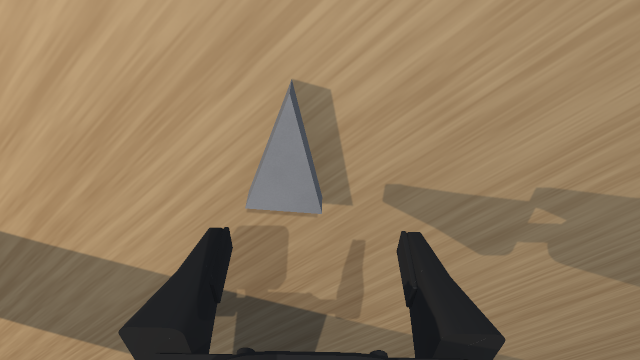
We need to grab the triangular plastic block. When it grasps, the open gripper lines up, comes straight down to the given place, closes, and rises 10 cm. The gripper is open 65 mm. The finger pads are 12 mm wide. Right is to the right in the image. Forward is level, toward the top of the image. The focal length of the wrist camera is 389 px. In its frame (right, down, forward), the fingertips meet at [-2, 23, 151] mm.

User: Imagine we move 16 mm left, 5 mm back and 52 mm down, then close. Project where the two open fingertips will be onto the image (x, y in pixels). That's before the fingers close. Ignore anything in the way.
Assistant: [220, 163] and [350, 166]

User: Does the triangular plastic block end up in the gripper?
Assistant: Yes.

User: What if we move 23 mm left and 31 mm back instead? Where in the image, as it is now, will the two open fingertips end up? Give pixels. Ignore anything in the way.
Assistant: [188, 284] and [336, 287]

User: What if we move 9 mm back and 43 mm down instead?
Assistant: [250, 181] and [383, 185]

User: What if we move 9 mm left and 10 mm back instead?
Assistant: [213, 253] and [373, 257]

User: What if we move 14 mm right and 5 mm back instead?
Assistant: [269, 245] and [433, 249]
